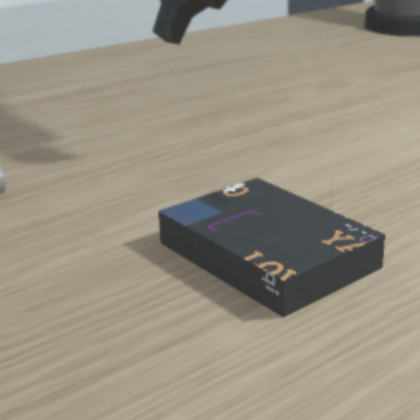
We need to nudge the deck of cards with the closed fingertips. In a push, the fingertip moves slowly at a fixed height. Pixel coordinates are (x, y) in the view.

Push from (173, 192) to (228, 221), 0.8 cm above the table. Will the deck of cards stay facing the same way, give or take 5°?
Yes.
